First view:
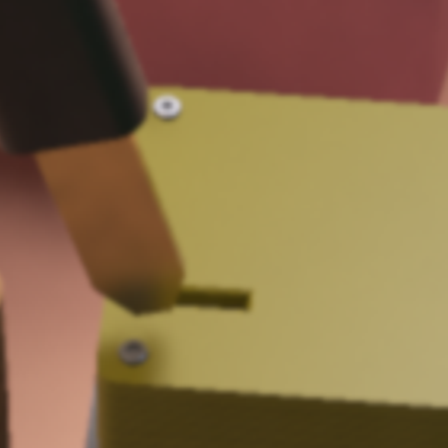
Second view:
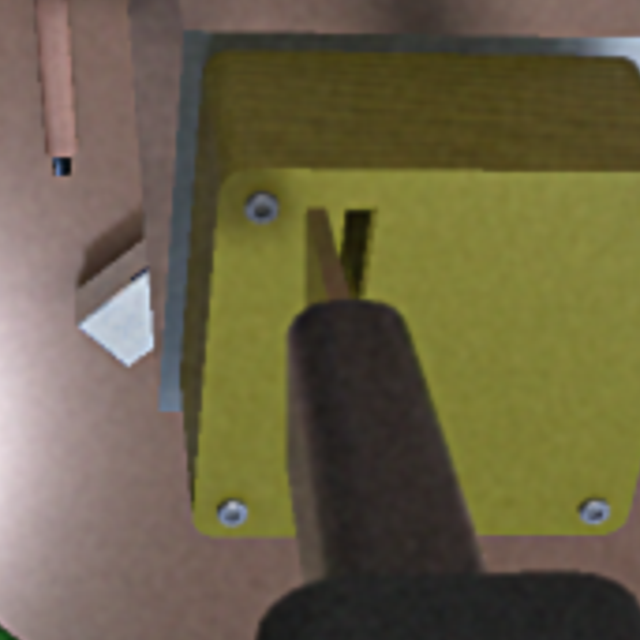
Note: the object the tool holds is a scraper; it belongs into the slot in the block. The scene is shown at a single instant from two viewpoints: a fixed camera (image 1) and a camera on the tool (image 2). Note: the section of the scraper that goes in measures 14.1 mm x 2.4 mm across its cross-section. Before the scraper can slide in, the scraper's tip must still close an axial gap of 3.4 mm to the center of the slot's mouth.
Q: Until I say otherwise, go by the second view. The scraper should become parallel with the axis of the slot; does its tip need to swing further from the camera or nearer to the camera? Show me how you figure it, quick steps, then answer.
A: Tip at [310, 236]
50 mm back along its center line: [354, 432]
If it were straight, that would be at [375, 541]
The difference has a component of 97.0 px nearer to the camera
At about 7.4 px/mm, that's 97.0 / 7.4 = 13.1 mm
Its back end leans asin(13.1 / 50) = 15° that way, so its tip points further from the camera
=> nearer
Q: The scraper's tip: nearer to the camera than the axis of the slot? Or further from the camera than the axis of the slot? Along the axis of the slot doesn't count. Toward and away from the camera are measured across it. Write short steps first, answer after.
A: The second view: tip at [310, 236], slot at [353, 259]
The first view: tip at [153, 310], slot at [198, 296]
Let g be the gap along the axis, d the offset away from the second view's camera, and s the offset to the right in the second view
s ≈ -4.7 mm
In the second view it looks -3.9 mm out along the axis: 0.63 g + 0.78 d + 0.01 s = -3.9
In the first view it looks -6.6 mm across the axis (right is positive): 0.98 d - 0.2 s = -6.6
Solving: g = 3.4 mm, d = -7.7 mm
=> nearer
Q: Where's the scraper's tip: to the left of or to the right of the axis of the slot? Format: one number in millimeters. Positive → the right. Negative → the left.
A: -4.7
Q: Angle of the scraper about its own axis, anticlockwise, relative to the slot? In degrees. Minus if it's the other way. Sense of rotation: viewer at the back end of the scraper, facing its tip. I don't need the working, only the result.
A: 4
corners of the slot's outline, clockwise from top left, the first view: [149, 285], [249, 292], [247, 308], [147, 301]
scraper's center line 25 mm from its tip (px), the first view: [108, 201]
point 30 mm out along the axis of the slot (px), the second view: [393, 422]
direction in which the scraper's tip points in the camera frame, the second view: [0.00, -0.25, 0.97]
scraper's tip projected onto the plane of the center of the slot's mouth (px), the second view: [306, 220]
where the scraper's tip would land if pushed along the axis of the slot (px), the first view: [153, 326]
